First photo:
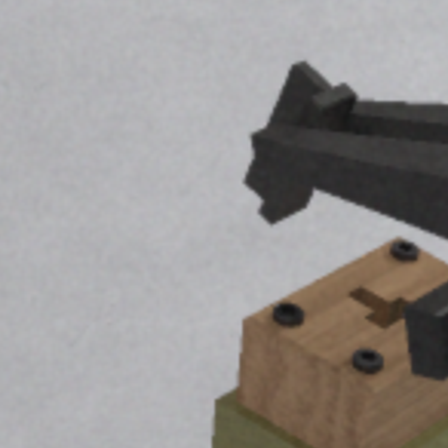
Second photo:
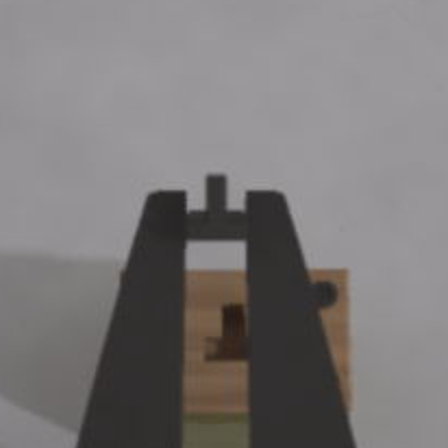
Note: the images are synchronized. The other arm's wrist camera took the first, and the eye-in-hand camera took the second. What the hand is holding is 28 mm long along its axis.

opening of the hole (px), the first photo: [378, 304]
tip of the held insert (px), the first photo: [268, 199]
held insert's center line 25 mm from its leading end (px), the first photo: [313, 96]
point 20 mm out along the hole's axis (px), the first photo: [392, 209]
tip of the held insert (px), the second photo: [216, 200]
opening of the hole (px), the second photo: [233, 332]
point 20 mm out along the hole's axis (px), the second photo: [236, 322]
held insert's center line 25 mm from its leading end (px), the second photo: [216, 207]
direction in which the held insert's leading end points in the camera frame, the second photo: [0.00, -0.01, 1.00]
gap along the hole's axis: 10.9 mm
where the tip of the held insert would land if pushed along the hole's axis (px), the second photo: [215, 213]
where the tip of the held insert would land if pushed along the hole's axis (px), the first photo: [263, 251]
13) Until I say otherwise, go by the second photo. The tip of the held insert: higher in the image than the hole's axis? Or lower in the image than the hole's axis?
higher
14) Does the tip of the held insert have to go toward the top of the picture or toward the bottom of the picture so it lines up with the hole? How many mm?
down, 24.1 mm
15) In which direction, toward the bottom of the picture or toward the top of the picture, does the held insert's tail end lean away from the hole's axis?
down
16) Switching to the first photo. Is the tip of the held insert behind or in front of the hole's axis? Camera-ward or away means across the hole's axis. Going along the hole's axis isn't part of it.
behind
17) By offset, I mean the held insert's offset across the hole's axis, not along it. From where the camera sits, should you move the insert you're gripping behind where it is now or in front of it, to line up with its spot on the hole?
In front
